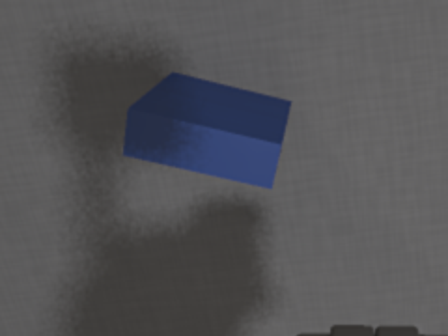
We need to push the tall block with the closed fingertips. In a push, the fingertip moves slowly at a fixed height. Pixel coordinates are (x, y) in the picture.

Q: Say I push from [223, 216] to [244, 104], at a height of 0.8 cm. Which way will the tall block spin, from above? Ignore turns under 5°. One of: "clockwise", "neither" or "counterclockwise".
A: counterclockwise
